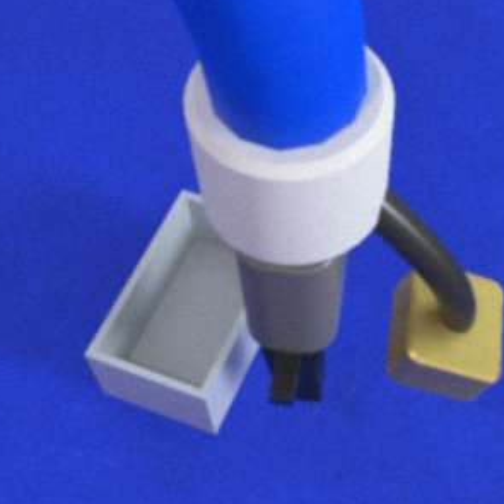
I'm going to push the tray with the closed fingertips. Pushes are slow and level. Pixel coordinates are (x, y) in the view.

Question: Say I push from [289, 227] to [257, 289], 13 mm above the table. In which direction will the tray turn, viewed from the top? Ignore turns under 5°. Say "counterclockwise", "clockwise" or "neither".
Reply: clockwise
